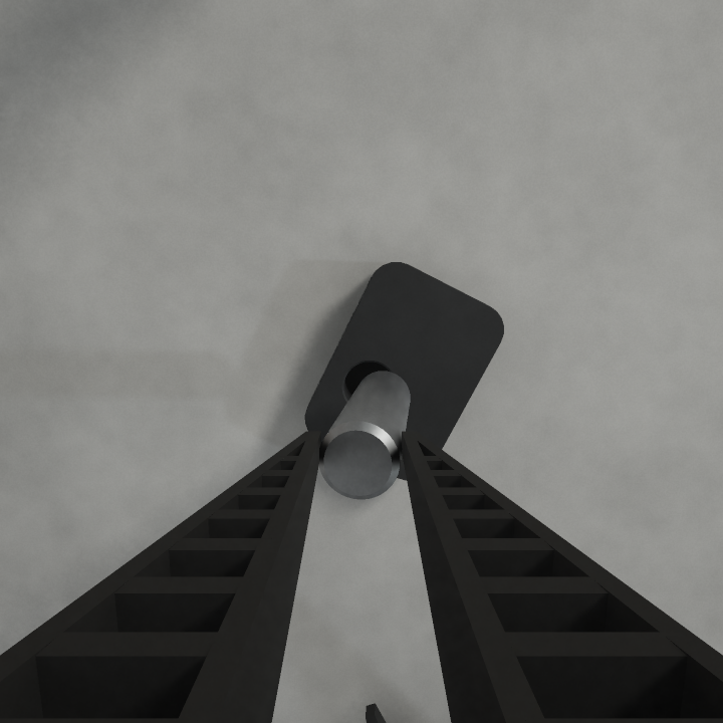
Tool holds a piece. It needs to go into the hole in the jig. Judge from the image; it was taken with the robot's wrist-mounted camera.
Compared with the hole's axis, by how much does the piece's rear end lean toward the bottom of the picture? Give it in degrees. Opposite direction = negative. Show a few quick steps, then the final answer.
Tip at [383, 396]
50 mm back along its center line: [368, 434]
If it were straight, that would be at [390, 434]
The difference has a component of 0.3 px toward the bottom of the picture
At about 3.04 px/mm, that's 0.3 / 3.04 = 0.1 mm
Its rear end leans asin(0.1 / 50) = 0° that way
Answer: 0

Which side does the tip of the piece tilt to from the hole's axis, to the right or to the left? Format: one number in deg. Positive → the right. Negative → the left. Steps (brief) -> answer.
Tip at [383, 396]
50 mm back along its center line: [368, 434]
If it were straight, that would be at [390, 434]
The difference has a component of 21.6 px to the left
At about 3.17 px/mm, that's 21.6 / 3.17 = 6.8 mm
Its rear end leans asin(6.8 / 50) = 8° that way, so its tip points to the right
Answer: 8

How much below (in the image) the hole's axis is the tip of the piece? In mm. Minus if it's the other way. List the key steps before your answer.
Tip at [383, 396], hole at [369, 387]
Gap along the axis ≈ 16.5 mm
Pushed straight in, it lands at [381, 387]
Its miss has a component of 0.2 px toward the bottom of the picture
Scale that way ≈ 2.17 px/mm
Offset = 0.2 / 2.17 = 0.1 mm
Answer: 0.1

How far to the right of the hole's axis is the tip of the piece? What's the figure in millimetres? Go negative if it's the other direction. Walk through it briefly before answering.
Tip at [383, 396], hole at [369, 387]
Gap along the axis ≈ 16.5 mm
Pushed straight in, it lands at [381, 387]
Its miss has a component of 12.5 px to the right
Scale that way ≈ 2.23 px/mm
Offset = 12.5 / 2.23 = 5.6 mm
Answer: 5.6

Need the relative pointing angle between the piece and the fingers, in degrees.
8

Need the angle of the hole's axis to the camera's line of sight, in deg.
13

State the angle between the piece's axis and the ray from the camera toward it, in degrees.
15

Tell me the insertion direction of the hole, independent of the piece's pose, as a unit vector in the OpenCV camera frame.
[0.00, -0.17, 0.99]

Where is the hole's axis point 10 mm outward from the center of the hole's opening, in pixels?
[369, 392]
